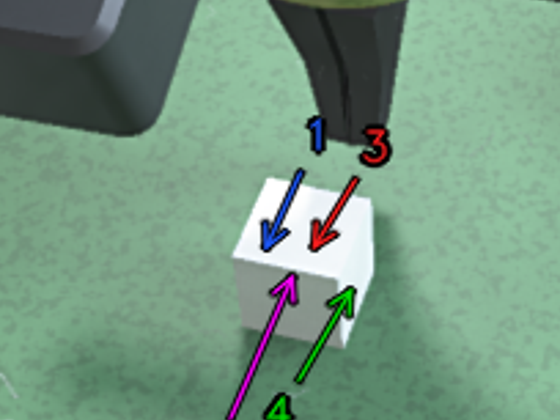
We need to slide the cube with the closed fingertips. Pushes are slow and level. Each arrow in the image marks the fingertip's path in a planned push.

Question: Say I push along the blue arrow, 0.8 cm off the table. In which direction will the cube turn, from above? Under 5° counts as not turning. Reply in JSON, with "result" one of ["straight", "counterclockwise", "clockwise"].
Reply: {"result": "counterclockwise"}
